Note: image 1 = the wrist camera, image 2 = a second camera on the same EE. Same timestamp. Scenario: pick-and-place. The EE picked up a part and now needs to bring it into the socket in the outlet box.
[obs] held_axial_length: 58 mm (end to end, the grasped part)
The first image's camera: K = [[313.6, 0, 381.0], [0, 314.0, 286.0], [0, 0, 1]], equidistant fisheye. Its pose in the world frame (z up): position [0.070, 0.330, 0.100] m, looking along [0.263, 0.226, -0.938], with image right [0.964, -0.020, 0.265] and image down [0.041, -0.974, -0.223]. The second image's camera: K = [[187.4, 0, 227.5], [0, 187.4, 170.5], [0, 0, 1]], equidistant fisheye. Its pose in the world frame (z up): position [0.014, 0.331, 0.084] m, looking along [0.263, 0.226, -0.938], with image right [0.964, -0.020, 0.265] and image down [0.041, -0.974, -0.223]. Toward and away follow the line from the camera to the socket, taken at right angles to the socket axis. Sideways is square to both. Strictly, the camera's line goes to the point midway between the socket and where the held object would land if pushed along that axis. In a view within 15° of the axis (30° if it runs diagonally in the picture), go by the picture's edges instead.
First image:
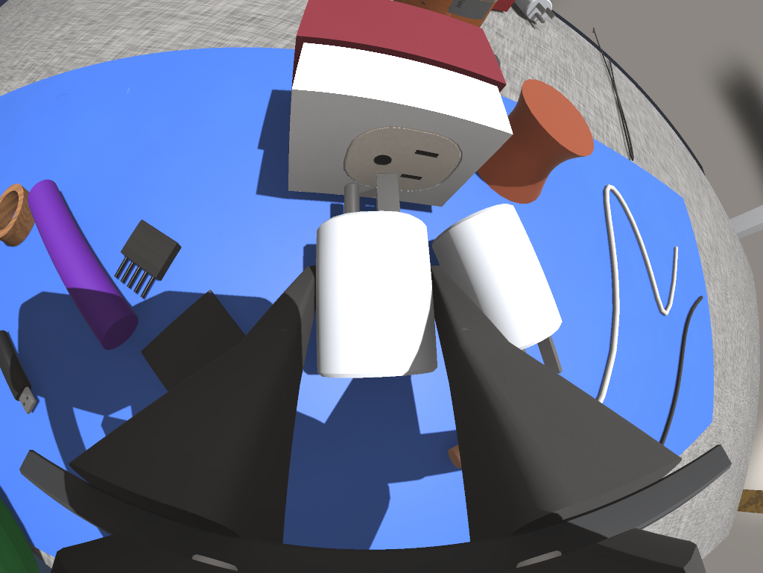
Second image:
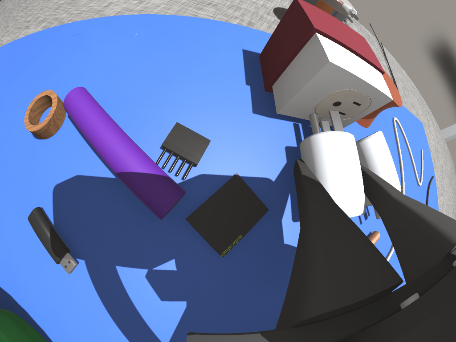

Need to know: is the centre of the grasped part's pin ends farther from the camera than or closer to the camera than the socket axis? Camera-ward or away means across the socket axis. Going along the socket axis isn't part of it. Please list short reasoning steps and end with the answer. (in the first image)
The first image: tip at (370, 185), socket at (402, 163)
The second image: tip at (321, 115), socket at (343, 106)
Let g be the gap along the axis, d the offset away from the first image's camera, and s the offset to the right in the first image
s ≈ -10.0 mm
In the first image it looks 6.4 mm out along the axis: 0.82 g + 0.58 d + 0.04 s = 6.4
In the second image it looks -14.8 mm across the axis (right is positive): -0.63 d + 0.78 s = -14.8
Solving: g = 0.4 mm, d = 11.1 mm
Answer: Farther
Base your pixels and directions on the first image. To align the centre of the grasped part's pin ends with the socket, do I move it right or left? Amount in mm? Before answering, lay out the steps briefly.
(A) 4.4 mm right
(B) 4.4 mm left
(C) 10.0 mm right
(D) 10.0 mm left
Tip at (370, 185), socket at (402, 163)
Gap along the axis ≈ 0.4 mm
Pushed straight in, it lands at (370, 184)
Its miss has a component of 32.8 px left
Scale that way ≈ 3.28 px/mm
Offset = 32.8 / 3.28 = 10.0 mm
Answer: C
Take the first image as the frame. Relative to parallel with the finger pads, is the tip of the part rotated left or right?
Left
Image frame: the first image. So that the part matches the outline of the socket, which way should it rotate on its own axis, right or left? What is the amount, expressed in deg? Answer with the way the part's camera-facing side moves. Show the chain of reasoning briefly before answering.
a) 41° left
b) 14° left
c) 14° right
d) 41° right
Across its tip, its midline runs from (344, 186) to (395, 184)
Matched to the socket, that would run from (344, 182) to (394, 187)
So it's rolled about 14° left
Answer: c
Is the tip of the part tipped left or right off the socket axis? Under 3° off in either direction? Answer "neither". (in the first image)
neither
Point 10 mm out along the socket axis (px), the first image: (403, 192)
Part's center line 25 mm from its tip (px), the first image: (372, 258)
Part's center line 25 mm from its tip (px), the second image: (330, 156)
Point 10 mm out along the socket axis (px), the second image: (348, 122)
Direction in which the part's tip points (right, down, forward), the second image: [-0.04, -0.97, 0.22]
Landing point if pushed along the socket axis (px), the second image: (321, 114)
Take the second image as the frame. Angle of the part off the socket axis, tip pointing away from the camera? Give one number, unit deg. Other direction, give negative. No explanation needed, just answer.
-1
